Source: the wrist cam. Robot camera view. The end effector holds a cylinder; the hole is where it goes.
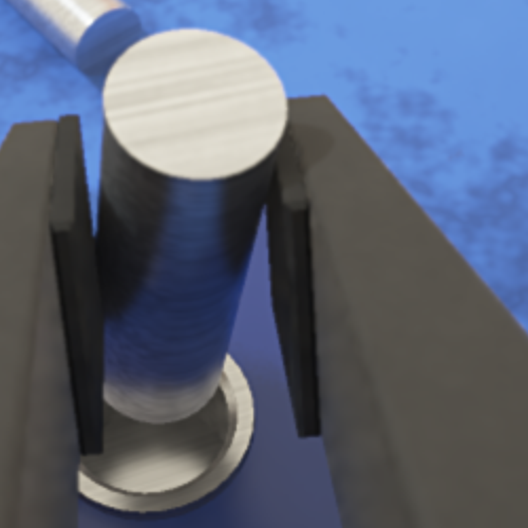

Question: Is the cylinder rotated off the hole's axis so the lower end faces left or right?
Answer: left
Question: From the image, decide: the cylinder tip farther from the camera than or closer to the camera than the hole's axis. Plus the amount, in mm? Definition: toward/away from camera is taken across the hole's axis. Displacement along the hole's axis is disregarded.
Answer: farther, 0.5 mm
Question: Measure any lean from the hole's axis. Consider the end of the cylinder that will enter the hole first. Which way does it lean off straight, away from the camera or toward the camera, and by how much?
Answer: Away from the camera, 10°
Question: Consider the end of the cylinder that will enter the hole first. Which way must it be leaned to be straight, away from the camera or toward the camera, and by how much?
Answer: Toward the camera, 10°
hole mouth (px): (147, 412)
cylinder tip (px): (155, 358)
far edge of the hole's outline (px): (138, 344)
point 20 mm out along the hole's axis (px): (126, 265)
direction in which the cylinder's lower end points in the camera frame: [-0.04, 0.62, 0.78]
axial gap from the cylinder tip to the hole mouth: 7.0 mm
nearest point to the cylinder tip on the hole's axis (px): (140, 365)
